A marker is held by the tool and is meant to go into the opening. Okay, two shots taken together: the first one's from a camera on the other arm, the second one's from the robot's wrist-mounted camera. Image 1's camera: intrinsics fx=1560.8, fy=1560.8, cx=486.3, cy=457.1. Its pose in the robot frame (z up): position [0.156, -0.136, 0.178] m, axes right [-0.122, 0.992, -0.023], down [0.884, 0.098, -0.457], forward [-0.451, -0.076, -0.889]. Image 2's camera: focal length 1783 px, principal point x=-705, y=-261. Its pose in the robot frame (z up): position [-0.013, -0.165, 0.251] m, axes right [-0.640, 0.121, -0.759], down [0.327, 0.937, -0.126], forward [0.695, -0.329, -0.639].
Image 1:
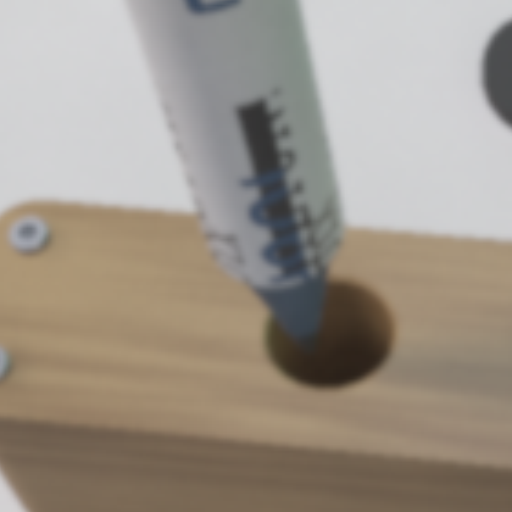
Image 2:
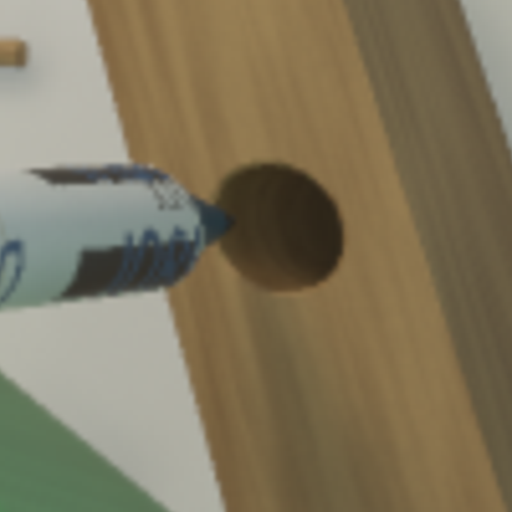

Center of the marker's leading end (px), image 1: x=308, y=347
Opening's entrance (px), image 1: x=330, y=332
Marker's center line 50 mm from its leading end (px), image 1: x=215, y=6
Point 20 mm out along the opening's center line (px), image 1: x=306, y=219
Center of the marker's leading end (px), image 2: x=230, y=220
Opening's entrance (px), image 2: x=274, y=228
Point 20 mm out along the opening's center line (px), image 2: x=195, y=237
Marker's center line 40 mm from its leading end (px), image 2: x=47, y=234
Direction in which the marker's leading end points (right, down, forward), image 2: [0.77, 0.13, 0.63]
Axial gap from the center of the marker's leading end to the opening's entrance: 2 mm
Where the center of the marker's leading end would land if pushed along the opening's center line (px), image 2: x=239, y=219
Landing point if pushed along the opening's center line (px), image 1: x=311, y=358

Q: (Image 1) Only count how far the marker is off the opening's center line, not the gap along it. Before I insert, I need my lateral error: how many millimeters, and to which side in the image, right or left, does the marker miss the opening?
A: 3 mm, left

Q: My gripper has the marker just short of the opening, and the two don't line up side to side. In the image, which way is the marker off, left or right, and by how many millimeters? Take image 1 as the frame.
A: Left, 3 mm

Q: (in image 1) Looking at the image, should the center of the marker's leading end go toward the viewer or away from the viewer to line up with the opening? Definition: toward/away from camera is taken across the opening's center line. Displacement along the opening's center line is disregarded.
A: Away

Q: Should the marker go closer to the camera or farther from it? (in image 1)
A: Farther

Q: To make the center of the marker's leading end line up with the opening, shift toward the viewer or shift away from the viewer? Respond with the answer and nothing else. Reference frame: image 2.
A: Toward

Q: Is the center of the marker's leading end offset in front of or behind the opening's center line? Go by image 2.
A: Behind

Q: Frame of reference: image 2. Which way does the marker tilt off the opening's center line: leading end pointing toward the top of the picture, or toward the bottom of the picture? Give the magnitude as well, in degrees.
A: Down, 0.7°
